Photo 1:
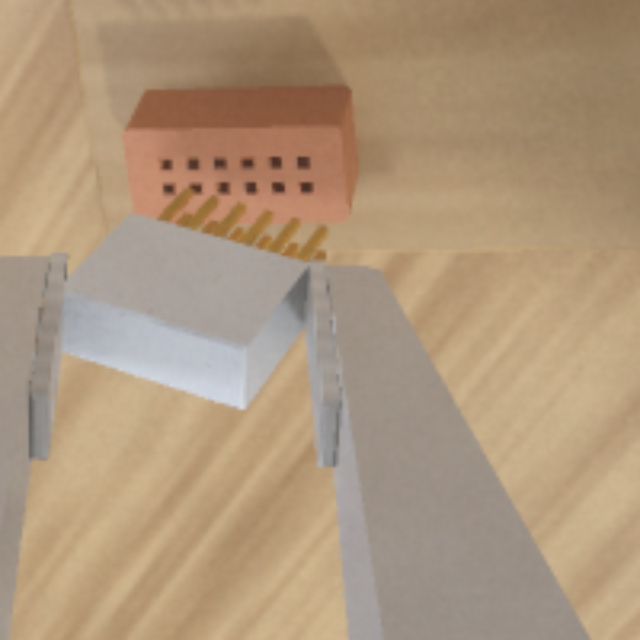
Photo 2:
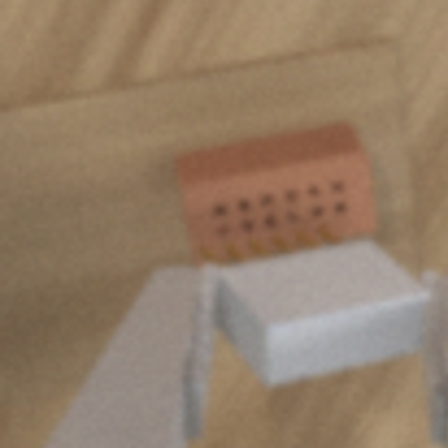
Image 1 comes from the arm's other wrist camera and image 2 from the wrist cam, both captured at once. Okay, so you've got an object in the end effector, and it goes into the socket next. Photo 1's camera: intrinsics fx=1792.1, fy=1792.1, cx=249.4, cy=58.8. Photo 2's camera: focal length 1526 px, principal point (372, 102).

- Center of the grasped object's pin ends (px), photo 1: (255, 223)
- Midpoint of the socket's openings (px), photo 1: (235, 176)
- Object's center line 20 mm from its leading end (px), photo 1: (148, 350)
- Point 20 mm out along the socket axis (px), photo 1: (192, 296)
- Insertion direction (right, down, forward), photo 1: [0.17, -0.43, 0.89]
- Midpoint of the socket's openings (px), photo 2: (281, 209)
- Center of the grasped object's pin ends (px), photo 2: (263, 250)
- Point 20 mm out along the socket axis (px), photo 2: (314, 303)
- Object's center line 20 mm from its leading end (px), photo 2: (350, 340)
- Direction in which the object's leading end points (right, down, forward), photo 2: [-0.45, -0.33, 0.83]
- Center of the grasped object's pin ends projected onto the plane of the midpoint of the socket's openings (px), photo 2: (251, 214)
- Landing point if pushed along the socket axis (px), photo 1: (270, 176)
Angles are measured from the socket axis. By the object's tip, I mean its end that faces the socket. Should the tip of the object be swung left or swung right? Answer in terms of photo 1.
It should be swung left.
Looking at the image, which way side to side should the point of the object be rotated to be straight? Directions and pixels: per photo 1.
Left
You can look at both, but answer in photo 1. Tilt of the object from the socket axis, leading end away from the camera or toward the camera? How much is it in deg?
Toward, 5.8 degrees
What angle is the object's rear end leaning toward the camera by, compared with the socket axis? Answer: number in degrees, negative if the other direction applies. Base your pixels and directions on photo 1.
-5.8
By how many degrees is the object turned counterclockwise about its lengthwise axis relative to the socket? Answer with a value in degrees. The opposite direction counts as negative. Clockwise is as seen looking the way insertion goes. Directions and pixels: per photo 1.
-9.0
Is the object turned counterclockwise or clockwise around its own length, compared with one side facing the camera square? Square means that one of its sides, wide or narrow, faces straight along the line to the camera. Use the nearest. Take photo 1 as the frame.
Counterclockwise
